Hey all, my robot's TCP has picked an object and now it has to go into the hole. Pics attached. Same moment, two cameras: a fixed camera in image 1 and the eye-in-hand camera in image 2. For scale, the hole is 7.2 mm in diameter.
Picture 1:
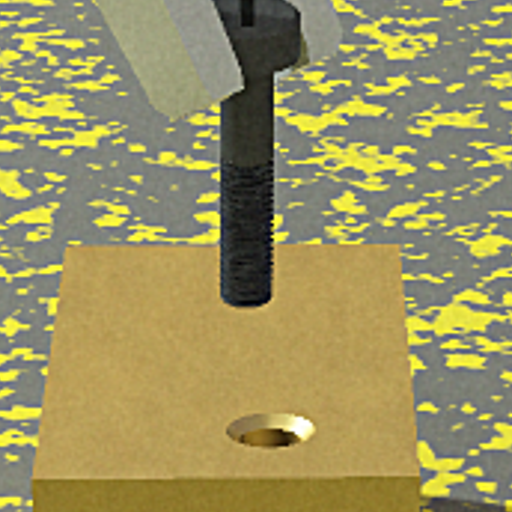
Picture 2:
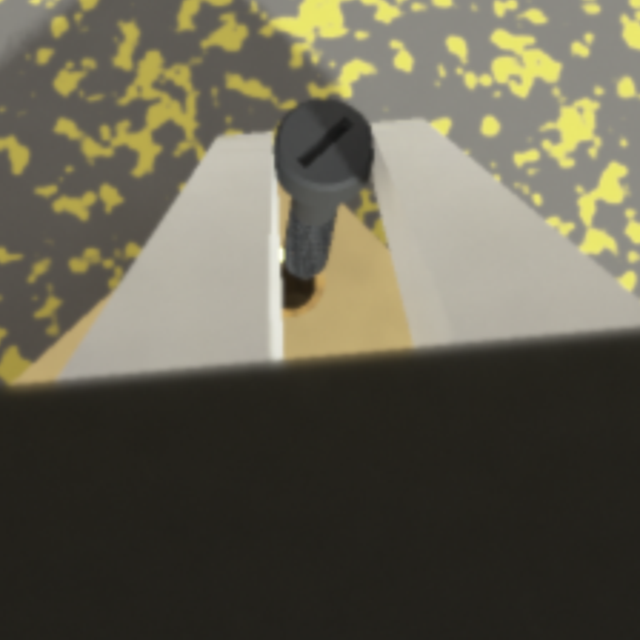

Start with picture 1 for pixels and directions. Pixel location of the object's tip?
(246, 296)
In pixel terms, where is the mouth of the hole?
(269, 430)
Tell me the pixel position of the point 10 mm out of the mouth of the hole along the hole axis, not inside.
(269, 346)
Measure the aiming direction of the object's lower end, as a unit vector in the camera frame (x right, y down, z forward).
[-0.01, 0.91, 0.42]
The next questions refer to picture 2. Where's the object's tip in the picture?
(305, 257)
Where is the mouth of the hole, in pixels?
(289, 281)
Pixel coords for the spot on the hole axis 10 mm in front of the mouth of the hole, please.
(287, 262)
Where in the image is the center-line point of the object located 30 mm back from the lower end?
(322, 159)
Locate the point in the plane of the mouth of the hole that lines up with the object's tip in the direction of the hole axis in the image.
(307, 289)
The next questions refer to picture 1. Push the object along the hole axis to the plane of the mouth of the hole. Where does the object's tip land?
(247, 434)
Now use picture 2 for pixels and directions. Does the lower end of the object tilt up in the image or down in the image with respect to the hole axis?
down
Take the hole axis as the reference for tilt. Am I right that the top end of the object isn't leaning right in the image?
No
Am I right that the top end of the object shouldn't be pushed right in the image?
Yes
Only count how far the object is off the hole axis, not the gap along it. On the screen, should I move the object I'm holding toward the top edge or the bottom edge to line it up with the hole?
top
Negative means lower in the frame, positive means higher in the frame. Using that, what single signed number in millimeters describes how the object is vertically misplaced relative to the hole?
-1 mm
